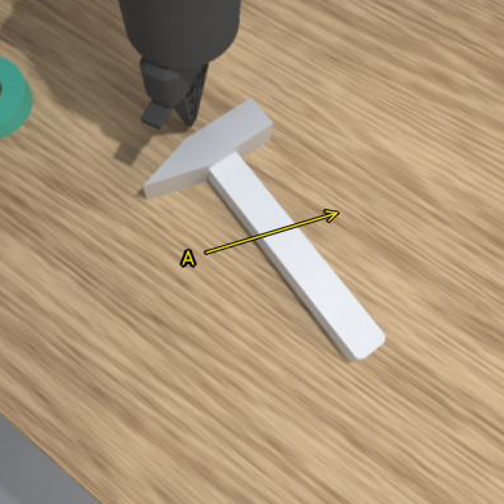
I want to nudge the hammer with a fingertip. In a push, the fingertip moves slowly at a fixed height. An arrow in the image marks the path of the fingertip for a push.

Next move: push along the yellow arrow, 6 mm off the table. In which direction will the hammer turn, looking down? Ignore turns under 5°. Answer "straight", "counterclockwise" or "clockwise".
counterclockwise
